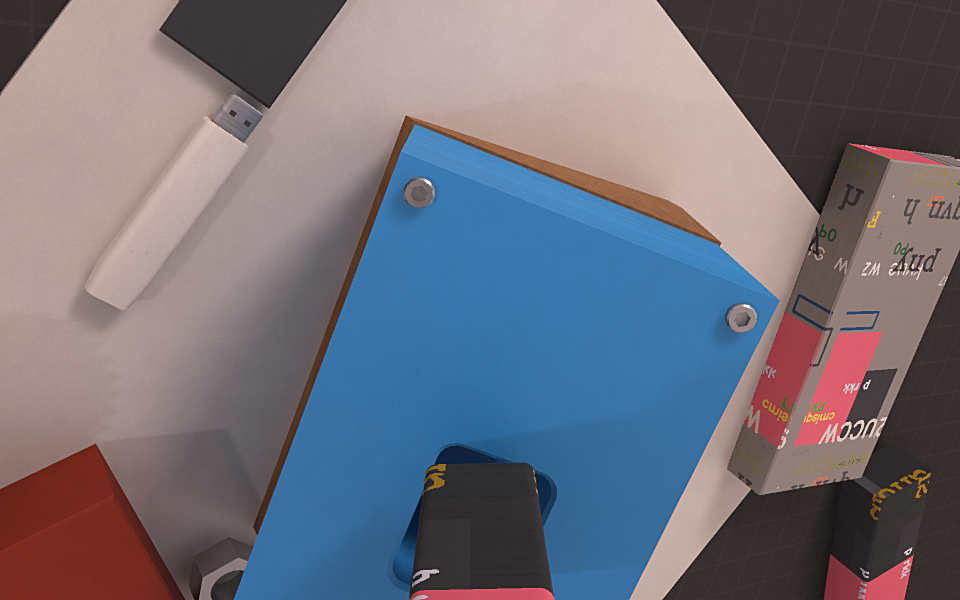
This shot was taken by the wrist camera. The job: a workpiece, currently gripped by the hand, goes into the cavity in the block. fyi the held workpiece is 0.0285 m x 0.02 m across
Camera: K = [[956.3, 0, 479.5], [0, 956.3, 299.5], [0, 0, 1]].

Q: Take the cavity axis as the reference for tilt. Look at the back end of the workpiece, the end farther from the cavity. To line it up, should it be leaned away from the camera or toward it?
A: Away
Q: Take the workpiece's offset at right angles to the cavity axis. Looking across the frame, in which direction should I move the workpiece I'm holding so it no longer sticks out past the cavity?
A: To the left.
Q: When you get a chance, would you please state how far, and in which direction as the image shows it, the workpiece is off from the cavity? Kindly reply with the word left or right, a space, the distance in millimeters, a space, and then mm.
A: right 1.9 mm
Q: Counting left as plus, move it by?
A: 1.9 mm
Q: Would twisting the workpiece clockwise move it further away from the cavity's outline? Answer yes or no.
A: No
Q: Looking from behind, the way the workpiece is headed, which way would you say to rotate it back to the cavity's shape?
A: Clockwise.
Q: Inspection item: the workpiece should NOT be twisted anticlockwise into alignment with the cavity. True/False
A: True
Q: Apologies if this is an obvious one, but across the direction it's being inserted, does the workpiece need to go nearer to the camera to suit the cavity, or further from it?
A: further
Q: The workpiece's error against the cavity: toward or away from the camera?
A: Toward
